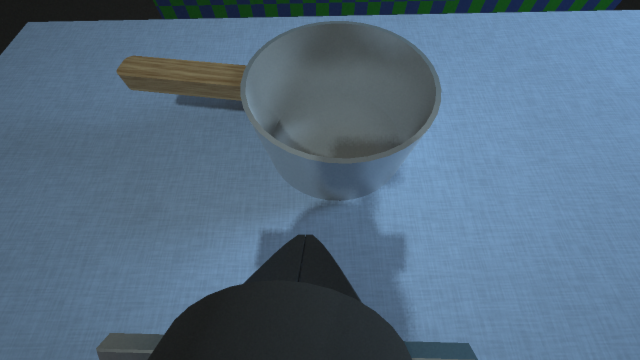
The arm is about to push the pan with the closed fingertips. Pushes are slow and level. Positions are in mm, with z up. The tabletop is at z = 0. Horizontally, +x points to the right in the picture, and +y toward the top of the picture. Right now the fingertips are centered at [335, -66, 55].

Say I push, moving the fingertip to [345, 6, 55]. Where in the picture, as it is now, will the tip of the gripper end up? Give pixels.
[322, 133]

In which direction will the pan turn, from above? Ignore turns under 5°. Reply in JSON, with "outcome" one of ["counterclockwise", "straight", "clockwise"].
{"outcome": "straight"}

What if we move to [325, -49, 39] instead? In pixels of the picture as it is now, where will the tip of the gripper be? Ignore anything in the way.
[291, 219]

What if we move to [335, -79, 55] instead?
[305, 263]
